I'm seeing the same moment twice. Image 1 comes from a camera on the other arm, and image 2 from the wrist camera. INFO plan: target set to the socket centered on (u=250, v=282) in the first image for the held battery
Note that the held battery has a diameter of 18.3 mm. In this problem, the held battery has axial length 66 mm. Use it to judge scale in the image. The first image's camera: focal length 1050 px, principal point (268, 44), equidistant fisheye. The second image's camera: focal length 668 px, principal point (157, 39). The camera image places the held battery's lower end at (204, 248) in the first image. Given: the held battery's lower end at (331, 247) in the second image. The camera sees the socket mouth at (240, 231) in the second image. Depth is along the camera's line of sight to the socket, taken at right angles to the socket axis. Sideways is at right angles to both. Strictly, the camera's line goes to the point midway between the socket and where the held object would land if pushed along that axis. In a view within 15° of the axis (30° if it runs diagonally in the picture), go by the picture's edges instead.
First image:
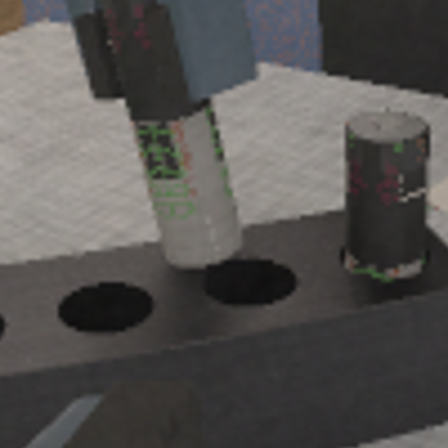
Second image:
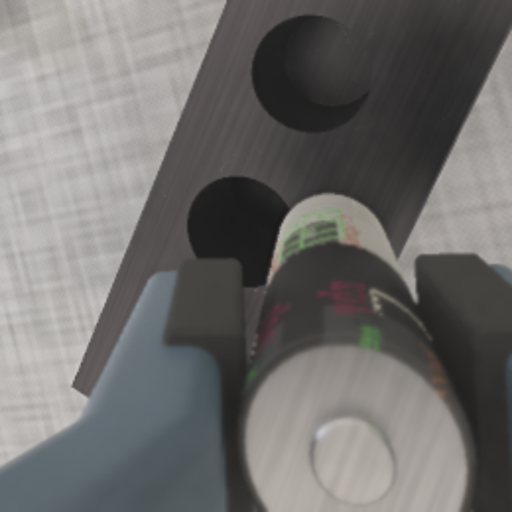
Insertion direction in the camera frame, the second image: [0.36, -0.05, 0.93]
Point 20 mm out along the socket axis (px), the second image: (209, 273)

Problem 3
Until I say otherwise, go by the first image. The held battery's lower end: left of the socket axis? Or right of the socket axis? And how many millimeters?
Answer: Left, 10 mm
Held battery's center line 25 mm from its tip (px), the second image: (336, 292)

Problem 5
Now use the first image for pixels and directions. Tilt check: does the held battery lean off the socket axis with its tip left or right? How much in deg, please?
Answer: Right, 9.4 deg

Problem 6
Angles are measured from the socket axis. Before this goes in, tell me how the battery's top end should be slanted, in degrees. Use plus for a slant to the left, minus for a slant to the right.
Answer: -9.4°
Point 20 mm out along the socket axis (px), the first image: (246, 200)

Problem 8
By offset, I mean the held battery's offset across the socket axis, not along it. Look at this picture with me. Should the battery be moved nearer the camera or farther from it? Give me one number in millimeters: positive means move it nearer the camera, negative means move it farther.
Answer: +13 mm

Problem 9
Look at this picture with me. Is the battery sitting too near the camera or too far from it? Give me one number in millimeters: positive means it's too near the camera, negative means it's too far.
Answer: -13 mm
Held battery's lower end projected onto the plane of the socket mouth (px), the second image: (332, 244)
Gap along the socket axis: 2 mm
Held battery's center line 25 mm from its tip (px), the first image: (180, 149)

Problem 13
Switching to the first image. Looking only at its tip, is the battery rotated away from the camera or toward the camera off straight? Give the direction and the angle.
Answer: Toward the camera, 2.4°

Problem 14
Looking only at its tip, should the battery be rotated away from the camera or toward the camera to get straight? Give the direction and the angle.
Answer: Away from the camera, 2.4°
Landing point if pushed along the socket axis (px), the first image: (205, 254)
